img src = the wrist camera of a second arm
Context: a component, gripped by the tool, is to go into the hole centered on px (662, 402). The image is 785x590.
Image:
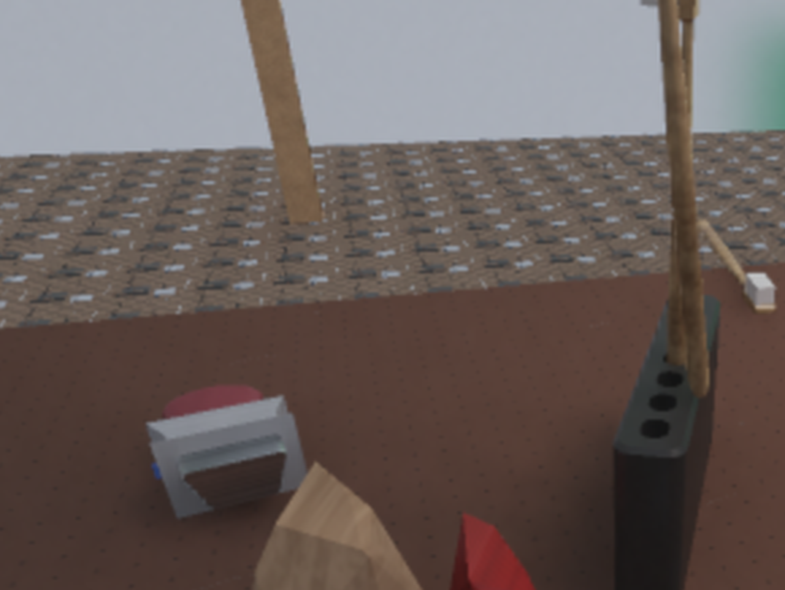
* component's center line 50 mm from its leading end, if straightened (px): (709, 204)
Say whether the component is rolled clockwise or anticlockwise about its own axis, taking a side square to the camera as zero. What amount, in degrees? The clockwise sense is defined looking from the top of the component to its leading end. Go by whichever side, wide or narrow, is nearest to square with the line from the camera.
Can't tell exactly from this view: probably between 32° clockwise and 11° anticlockwise. I'd look again from closer, or from another side.
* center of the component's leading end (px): (699, 393)
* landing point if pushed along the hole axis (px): (699, 394)
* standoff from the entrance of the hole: 0 mm
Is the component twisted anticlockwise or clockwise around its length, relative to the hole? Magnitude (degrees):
Unclear from this view: somewhere between 16° clockwise and 27° anticlockwise. A closer look or another angle would help.
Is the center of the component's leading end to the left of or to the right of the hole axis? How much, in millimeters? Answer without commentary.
right, 10 mm
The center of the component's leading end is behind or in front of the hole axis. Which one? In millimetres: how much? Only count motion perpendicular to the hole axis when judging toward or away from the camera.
behind, 6 mm
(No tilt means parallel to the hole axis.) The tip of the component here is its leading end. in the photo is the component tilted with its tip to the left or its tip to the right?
right
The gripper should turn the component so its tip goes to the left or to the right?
So the tip goes to the left.
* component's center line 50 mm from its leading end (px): (684, 206)
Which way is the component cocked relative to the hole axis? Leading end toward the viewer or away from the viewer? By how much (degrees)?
away, 1°
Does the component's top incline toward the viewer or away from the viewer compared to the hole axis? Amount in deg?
toward, 1°
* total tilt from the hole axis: 7°
